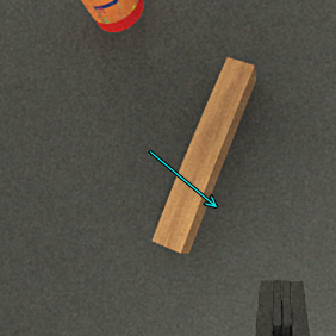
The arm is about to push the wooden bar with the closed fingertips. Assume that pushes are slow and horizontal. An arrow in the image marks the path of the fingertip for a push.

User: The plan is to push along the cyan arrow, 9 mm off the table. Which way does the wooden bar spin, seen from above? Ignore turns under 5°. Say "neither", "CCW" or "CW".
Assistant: CCW
